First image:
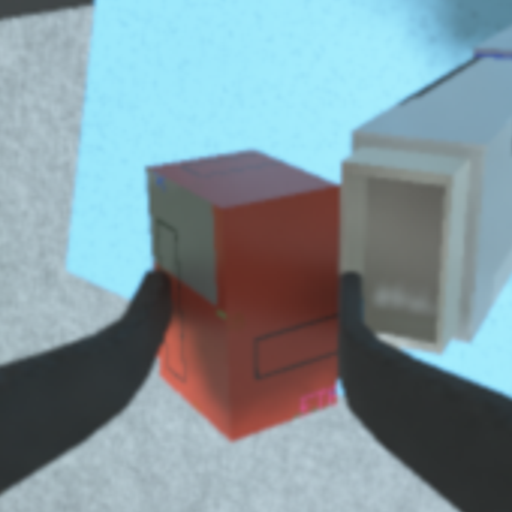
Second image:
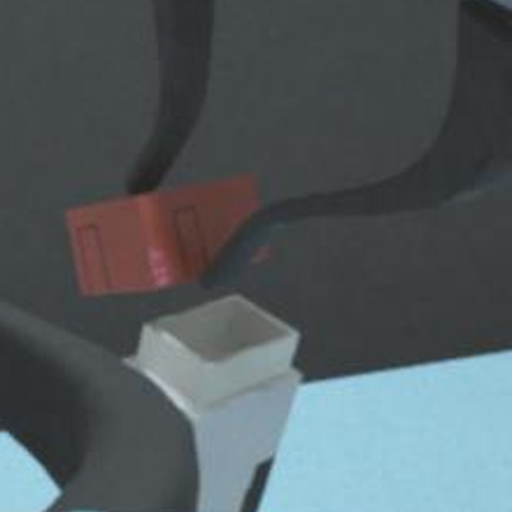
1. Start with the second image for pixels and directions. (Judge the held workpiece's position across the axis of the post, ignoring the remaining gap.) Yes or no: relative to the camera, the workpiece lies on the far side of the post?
Yes

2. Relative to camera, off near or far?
Far

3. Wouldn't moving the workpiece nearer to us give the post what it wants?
Yes

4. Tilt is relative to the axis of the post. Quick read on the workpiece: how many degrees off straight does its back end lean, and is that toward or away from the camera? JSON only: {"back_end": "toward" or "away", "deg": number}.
{"back_end": "away", "deg": 20}

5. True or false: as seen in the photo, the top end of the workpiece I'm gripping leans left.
True

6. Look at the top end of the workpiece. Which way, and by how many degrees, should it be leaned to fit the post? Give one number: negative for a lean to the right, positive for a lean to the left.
-25°

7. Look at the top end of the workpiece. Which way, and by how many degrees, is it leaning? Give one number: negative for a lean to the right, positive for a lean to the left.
+25°

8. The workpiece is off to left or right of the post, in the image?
Left

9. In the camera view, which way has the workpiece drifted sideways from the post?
To the left
